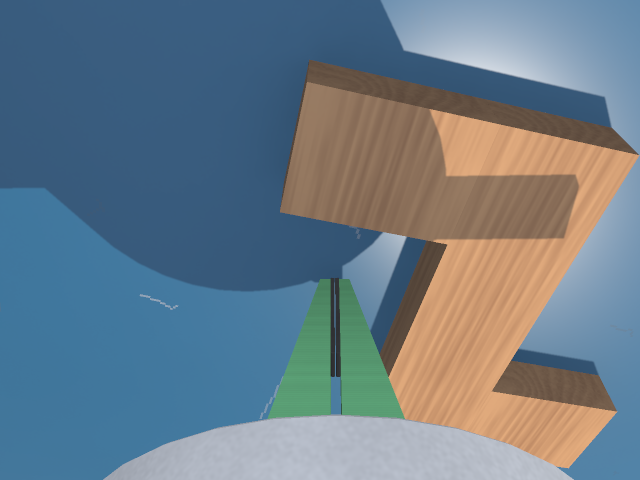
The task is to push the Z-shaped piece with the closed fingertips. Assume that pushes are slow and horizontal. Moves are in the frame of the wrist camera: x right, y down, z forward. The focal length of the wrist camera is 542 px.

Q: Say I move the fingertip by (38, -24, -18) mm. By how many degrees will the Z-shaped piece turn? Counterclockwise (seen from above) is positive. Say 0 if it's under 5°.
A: -18
